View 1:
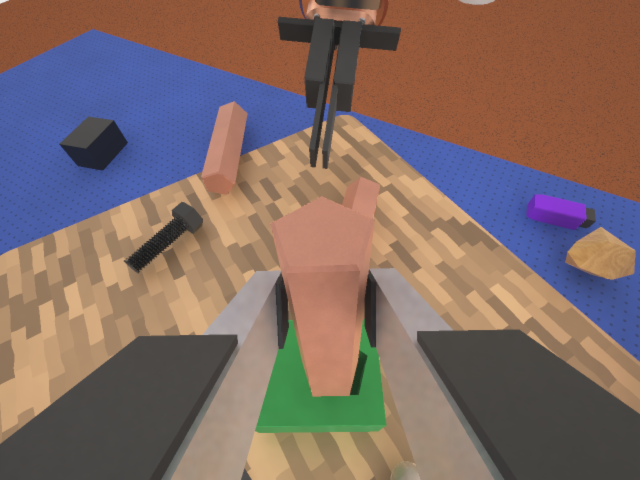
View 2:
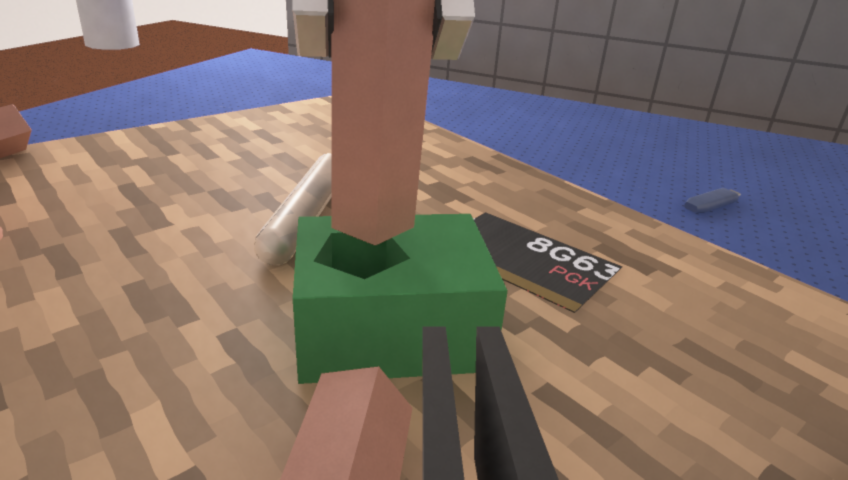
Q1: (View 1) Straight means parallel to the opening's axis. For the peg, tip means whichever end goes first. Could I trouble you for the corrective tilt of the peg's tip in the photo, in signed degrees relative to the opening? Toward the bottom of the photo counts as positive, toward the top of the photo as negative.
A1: -6°
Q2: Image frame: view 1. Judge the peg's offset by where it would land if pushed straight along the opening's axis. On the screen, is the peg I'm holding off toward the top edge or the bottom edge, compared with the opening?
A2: bottom
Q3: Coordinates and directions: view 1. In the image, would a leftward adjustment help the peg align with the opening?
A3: No
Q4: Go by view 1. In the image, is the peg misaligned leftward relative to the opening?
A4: Yes
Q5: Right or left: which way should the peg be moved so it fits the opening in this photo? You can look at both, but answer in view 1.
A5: right
